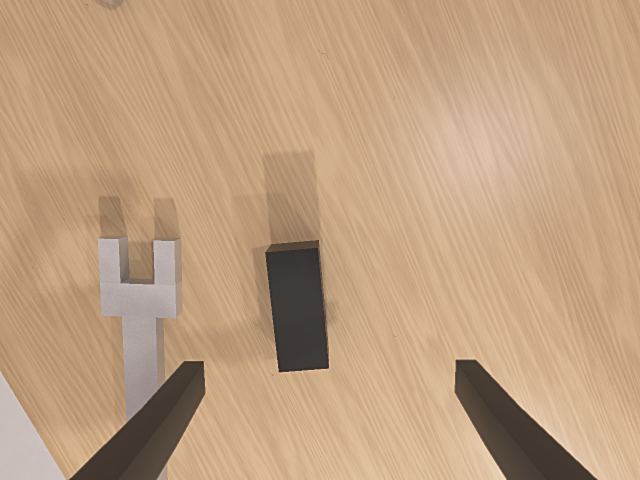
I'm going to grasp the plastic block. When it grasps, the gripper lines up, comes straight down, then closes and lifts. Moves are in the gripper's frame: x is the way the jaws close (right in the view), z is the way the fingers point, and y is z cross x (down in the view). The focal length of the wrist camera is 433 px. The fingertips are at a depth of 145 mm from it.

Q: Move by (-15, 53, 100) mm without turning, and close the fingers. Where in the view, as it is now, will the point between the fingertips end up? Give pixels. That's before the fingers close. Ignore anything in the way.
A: (303, 380)

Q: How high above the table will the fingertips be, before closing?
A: 8 mm

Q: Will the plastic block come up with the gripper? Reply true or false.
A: false

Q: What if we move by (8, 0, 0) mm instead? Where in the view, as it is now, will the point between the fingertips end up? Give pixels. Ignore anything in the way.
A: (353, 376)

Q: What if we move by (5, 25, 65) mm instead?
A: (339, 362)

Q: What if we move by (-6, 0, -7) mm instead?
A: (312, 386)

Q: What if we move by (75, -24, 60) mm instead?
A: (491, 266)
